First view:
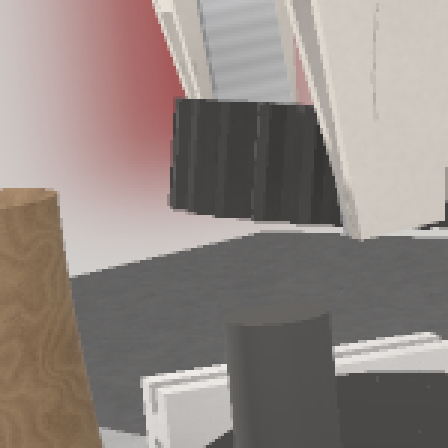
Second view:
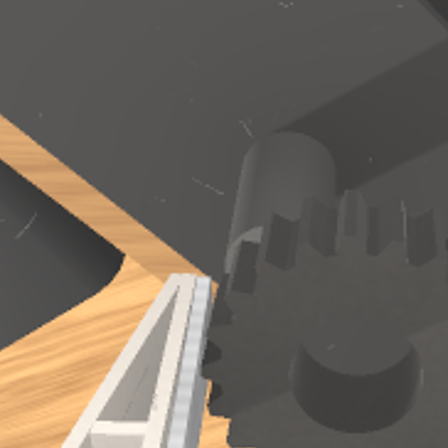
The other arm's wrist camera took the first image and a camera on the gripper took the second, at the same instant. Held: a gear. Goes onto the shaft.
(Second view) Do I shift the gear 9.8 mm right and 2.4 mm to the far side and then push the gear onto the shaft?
No. That move goes the wrong way. Tilt the gear's rear end 9.5° to the far side, pivoting on its leading end. Shift the gear 9.8 mm left and 2.4 mm to the far side. Then guide it straight on.
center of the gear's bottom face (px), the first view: (312, 215)
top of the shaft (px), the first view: (275, 313)
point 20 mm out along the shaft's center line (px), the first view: (259, 145)
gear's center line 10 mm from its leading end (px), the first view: (318, 125)
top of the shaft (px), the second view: (277, 268)
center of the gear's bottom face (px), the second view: (358, 322)
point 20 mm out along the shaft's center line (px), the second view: (264, 375)
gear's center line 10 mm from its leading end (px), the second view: (356, 366)
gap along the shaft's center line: 12.4 mm
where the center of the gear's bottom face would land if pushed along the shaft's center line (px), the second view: (360, 259)
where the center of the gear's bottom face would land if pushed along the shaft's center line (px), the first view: (322, 323)
